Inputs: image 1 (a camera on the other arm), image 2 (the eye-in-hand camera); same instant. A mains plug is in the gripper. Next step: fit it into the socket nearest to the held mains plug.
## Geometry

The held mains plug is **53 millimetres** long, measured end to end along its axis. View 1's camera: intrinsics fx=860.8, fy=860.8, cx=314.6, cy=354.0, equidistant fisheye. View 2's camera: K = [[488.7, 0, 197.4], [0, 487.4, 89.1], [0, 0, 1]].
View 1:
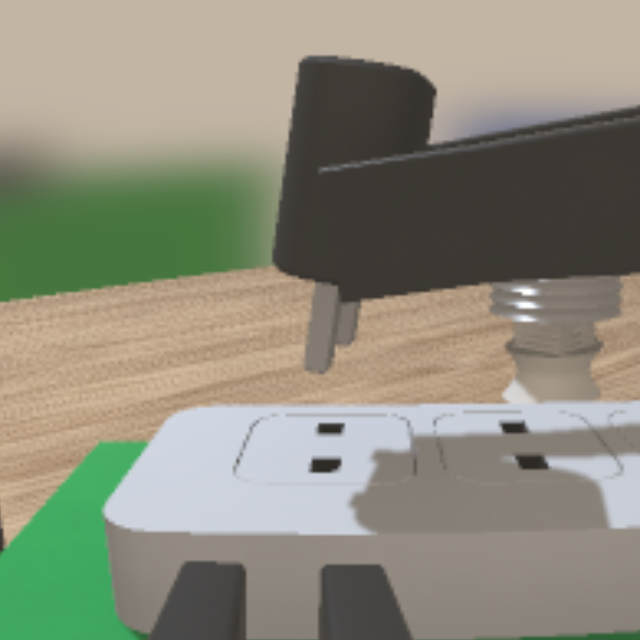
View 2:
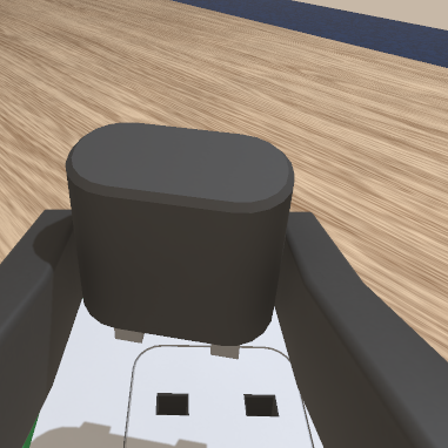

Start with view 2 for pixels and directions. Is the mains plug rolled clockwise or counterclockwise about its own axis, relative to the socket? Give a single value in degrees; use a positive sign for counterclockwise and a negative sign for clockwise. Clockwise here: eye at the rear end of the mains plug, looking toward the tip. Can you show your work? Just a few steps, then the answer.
Across its tip, its midline runs from (117, 332) to (238, 352)
Matched to the socket, that would run from (115, 342) to (238, 342)
So it's rolled about 10° clockwise
Answer: -10
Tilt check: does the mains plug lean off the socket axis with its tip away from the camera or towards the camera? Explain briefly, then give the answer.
If it were straight, the mains plug would be seen about 43° from end-on
It's seen about 33° from end-on
Its rear end leans 43 - 33 = 10° towards the camera, so its tip points away from the camera
Answer: away
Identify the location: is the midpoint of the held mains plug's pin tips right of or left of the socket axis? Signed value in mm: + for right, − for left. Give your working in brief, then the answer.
Tip at (177, 342), socket at (216, 404)
Gap along the axis ≈ 21.6 mm
Pushed straight in, it lands at (174, 409)
Its miss has a component of 42.2 px left
Scale that way ≈ 4.06 px/mm
Offset = 42.2 / 4.06 = 10.4 mm
Answer: -10.4
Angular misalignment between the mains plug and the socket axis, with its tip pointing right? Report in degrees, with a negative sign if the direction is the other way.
1
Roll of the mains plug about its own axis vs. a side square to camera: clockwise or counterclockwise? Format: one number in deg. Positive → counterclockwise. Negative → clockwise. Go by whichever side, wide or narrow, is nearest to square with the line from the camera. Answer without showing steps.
-10
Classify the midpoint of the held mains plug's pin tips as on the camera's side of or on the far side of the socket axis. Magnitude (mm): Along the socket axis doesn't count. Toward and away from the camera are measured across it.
camera's side, 2.2 mm
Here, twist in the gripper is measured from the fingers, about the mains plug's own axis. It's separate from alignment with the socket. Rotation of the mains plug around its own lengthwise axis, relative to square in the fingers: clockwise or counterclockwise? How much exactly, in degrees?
clockwise, 10°
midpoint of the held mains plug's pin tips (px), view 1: (330, 354)
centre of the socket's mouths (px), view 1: (328, 445)
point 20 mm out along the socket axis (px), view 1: (326, 350)
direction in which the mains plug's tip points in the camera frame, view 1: [-0.14, 0.96, 0.26]
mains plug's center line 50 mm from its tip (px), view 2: (179, 171)
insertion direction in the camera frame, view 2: [-0.05, 0.94, 0.34]
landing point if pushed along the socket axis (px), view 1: (332, 463)
